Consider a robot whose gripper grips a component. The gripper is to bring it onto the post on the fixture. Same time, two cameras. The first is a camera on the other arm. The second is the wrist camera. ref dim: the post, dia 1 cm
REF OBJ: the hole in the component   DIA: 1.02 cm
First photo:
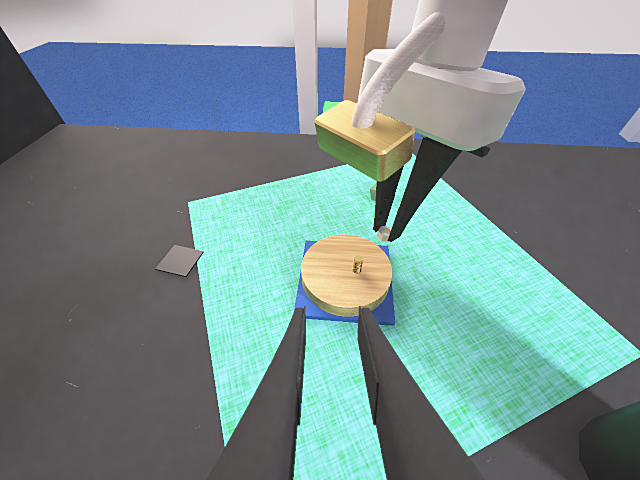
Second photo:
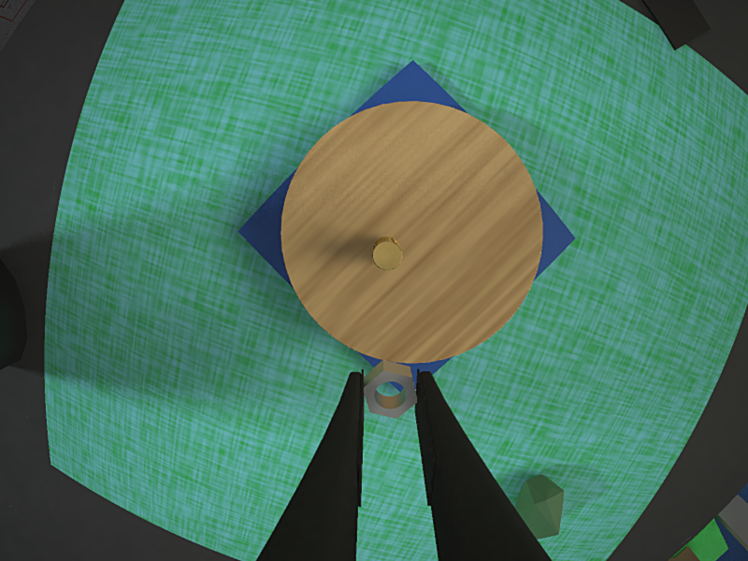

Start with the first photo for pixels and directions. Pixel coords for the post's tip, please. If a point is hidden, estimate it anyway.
(358, 258)

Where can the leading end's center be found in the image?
(385, 236)

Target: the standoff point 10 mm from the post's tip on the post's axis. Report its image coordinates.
(359, 251)

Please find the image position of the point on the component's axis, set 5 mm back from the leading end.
(385, 233)

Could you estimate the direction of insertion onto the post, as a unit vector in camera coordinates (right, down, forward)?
[0.01, 0.67, 0.74]

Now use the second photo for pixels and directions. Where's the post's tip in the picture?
(387, 255)

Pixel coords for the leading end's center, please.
(389, 383)

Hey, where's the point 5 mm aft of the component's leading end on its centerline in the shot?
(390, 390)

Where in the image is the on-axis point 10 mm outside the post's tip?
(387, 259)

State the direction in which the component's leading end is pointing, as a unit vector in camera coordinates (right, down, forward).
[0.00, -0.22, 0.98]

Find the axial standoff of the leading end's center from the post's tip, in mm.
2 mm

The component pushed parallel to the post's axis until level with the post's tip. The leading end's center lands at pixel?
(389, 380)

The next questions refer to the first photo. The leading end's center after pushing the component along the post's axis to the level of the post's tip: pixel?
(384, 237)

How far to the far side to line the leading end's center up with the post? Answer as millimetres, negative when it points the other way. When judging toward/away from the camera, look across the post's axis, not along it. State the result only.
-36

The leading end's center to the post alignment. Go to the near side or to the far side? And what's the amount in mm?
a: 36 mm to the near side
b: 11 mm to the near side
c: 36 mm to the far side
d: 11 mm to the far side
a

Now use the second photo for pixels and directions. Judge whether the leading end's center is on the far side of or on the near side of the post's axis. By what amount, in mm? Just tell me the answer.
Far side, 43 mm
